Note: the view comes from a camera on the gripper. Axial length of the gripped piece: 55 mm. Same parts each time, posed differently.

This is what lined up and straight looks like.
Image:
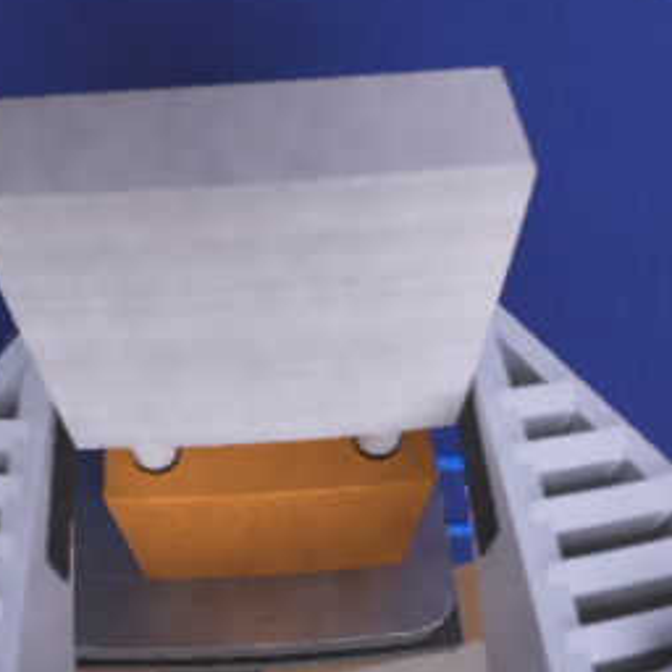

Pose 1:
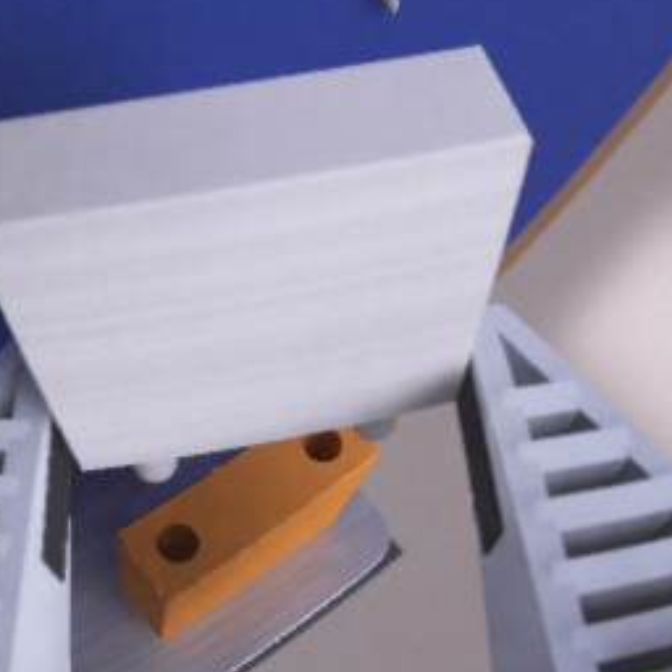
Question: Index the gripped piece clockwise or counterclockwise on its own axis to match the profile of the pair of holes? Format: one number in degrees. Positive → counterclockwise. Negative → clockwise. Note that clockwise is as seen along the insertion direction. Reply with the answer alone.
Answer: 27.6
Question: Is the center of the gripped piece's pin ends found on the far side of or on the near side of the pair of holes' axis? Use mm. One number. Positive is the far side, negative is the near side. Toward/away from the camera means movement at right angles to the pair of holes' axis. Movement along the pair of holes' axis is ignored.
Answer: -2.1
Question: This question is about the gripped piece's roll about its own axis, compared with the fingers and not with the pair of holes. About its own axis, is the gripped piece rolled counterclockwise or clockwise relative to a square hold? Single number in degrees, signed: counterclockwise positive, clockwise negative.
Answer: 7.7

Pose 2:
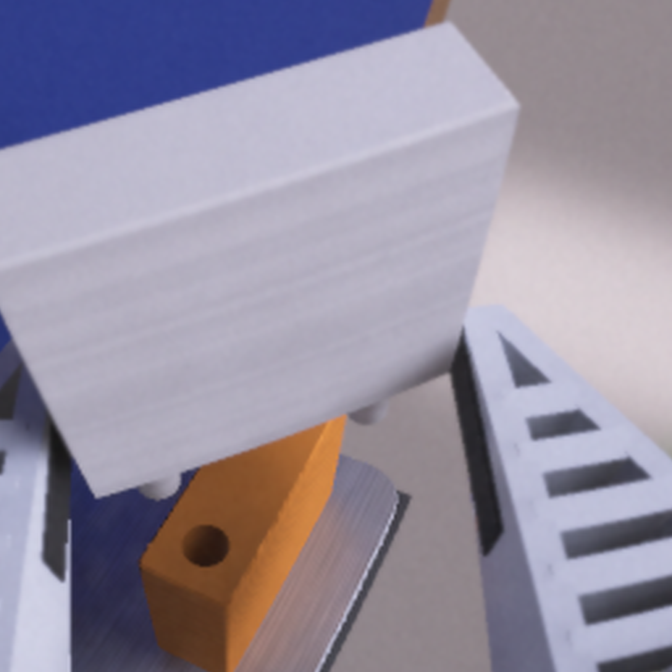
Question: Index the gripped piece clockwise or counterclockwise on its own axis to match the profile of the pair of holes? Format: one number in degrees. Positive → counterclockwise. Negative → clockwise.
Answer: 43.1
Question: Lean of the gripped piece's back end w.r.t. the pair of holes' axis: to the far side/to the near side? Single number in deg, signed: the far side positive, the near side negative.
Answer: -6.5
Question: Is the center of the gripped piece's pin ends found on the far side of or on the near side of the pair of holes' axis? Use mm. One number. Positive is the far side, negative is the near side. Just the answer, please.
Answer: -3.4
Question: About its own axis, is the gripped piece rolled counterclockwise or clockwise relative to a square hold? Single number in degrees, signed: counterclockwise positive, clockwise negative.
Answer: 17.6

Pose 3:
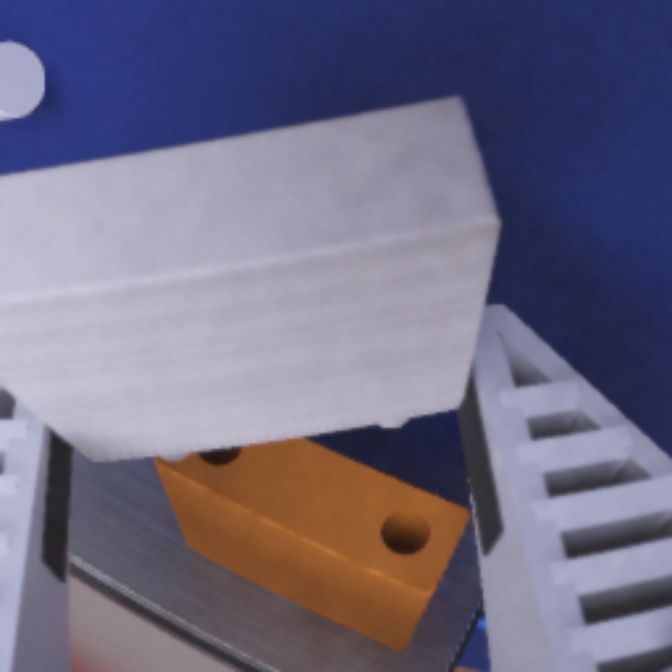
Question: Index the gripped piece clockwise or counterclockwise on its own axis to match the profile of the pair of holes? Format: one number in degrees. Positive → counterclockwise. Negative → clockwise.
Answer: -35.4
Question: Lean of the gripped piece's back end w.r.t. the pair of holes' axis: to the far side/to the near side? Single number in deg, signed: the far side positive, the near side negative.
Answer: -9.1
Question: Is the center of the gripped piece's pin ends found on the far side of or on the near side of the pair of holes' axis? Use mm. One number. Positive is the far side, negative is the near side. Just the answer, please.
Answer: 5.6
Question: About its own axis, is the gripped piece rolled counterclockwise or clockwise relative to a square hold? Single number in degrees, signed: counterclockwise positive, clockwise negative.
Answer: 3.2

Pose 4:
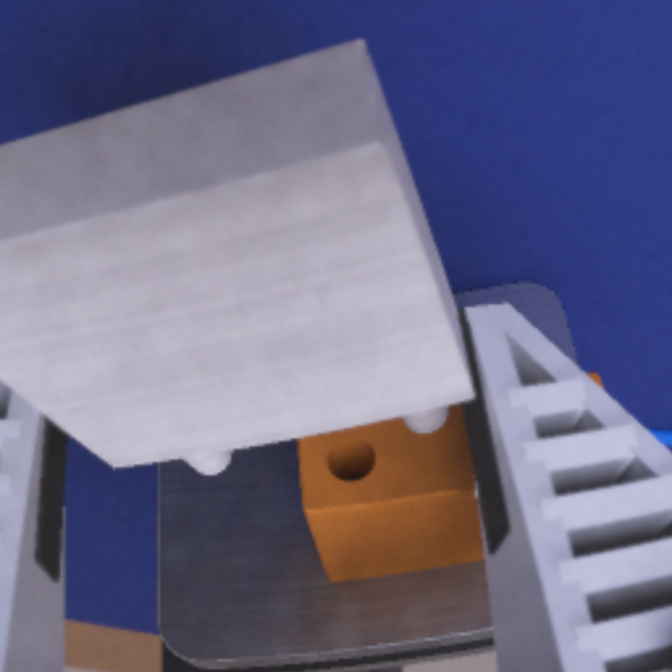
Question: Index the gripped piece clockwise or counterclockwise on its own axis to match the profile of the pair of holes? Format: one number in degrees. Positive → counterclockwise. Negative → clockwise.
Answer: 0.0
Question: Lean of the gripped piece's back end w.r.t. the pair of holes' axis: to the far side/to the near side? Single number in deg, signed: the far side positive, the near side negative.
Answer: -1.1
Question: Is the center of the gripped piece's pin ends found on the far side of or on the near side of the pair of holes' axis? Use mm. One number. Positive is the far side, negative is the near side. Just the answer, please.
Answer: 0.5
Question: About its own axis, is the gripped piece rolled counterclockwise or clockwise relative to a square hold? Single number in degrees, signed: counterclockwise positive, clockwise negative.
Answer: 0.1

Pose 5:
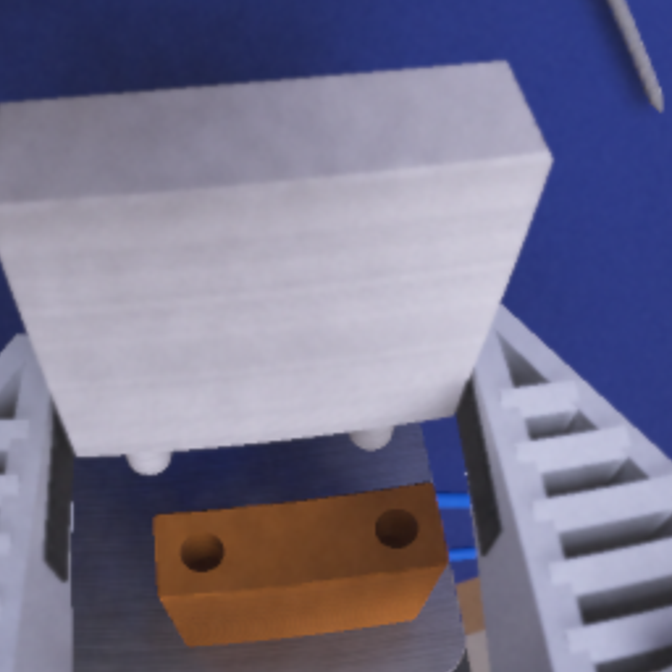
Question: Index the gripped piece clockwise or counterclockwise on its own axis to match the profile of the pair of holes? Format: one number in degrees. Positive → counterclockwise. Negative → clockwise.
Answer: -1.1
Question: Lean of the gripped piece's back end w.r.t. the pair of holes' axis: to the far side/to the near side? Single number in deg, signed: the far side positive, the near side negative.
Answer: 0.2
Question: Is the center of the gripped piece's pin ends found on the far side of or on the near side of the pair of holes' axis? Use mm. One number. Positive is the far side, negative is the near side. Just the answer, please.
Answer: 6.3
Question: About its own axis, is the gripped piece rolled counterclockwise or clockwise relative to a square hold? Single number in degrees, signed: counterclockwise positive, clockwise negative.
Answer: 4.0

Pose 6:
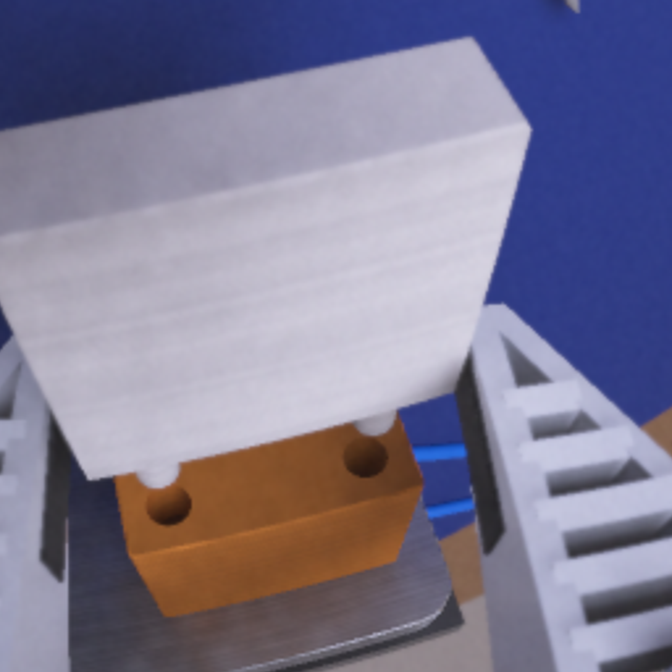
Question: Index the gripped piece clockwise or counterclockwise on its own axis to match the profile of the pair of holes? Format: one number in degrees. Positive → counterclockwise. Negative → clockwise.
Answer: 0.0
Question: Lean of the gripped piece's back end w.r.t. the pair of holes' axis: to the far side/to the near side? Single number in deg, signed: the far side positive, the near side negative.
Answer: 0.0
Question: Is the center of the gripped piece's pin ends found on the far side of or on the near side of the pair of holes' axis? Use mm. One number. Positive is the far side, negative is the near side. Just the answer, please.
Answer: 0.3
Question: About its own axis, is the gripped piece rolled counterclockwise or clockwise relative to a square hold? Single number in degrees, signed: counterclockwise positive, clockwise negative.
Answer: 11.1
